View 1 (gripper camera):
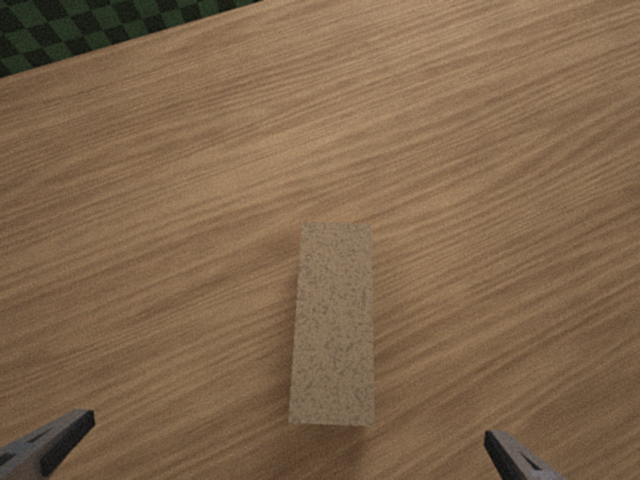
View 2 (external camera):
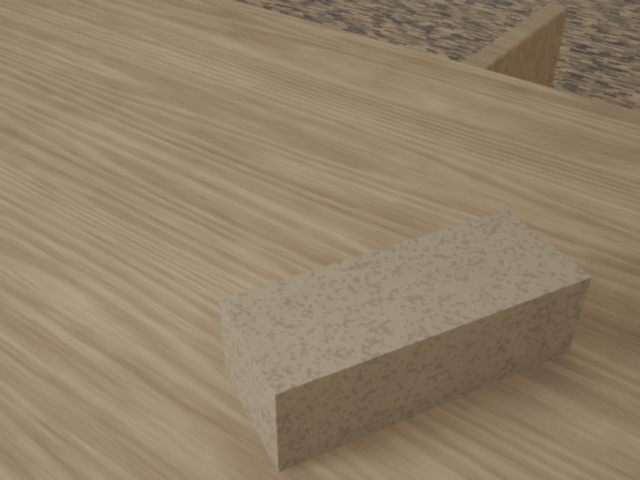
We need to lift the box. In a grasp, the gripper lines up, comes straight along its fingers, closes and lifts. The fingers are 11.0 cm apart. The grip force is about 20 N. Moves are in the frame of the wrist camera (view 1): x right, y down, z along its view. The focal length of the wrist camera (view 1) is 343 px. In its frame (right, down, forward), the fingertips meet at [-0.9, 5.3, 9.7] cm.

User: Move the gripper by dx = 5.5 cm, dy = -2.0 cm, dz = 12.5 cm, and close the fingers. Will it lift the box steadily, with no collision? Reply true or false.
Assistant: false

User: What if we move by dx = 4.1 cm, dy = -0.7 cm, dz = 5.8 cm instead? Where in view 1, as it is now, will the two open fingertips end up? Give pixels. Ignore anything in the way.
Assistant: [268, 335] and [513, 346]

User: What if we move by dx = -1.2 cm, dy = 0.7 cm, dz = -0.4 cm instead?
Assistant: [41, 448] and [445, 470]
